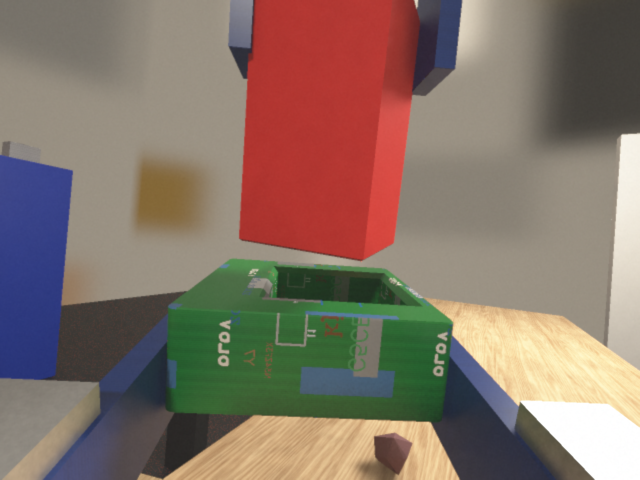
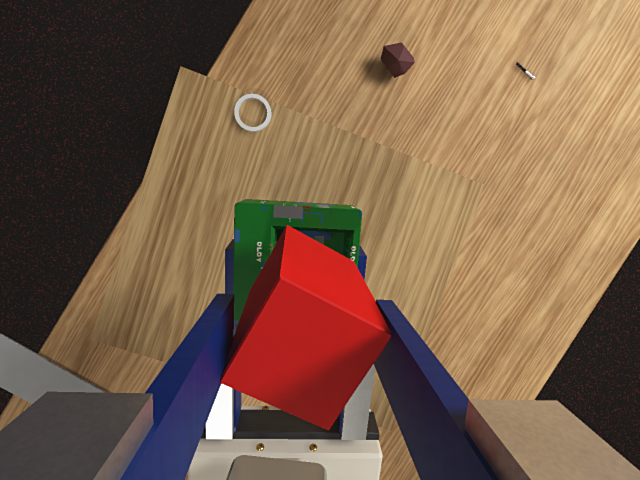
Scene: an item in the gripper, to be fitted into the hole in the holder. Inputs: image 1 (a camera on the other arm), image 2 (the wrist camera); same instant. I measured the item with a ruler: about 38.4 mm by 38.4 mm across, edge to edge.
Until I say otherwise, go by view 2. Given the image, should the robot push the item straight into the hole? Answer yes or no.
No. Swing the item's back end 3° toward the camera, pivoting on its tip. Twist it 26° counterclockwise, as seen from its back end. Shift the item 4.8 mm right. Then slide it straight in.

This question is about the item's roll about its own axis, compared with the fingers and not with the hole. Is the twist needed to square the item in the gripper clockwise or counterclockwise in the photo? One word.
counterclockwise

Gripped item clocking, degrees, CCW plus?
-26°
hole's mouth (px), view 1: (334, 282)
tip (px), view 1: (323, 242)
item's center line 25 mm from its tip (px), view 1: (330, 164)
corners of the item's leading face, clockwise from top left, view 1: (241, 240), (298, 230), (391, 244), (361, 261)
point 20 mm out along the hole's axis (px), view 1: (339, 222)
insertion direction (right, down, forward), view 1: [-0.07, 0.99, 0.10]
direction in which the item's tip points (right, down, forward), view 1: [-0.09, 0.98, 0.15]
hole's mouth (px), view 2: (310, 268)
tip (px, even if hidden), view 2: (301, 275)
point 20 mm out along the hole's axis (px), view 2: (311, 279)
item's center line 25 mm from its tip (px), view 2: (302, 294)
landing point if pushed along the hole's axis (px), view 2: (301, 268)
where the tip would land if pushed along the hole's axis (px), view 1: (320, 281)
